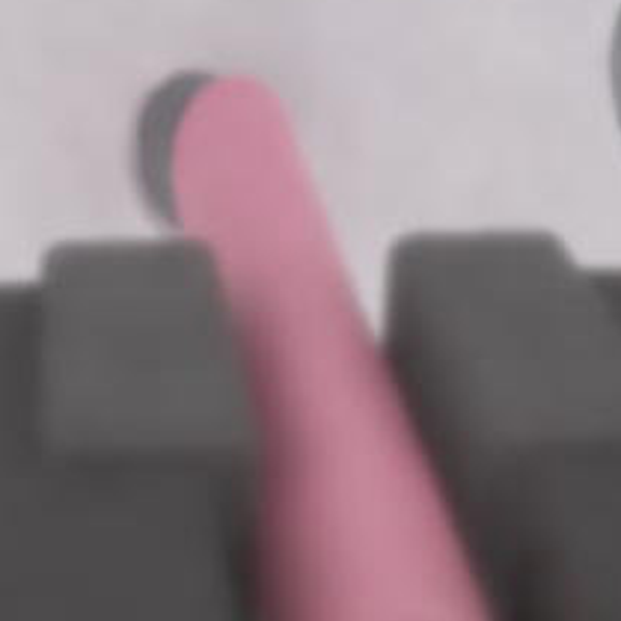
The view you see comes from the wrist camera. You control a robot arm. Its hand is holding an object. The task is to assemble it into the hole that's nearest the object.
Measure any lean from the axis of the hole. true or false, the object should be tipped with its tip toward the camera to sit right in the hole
true
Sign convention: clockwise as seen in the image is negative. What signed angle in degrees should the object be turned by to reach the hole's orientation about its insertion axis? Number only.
13.4
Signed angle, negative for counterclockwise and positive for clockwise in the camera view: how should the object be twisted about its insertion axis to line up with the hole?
-13.4°
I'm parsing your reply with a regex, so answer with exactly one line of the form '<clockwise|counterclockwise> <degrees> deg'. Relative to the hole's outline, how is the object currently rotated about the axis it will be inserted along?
clockwise 13.4 deg
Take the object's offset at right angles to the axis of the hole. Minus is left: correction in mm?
-2 mm
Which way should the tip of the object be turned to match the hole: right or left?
Right
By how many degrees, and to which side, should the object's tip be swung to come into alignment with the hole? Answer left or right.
5.2 degrees, right
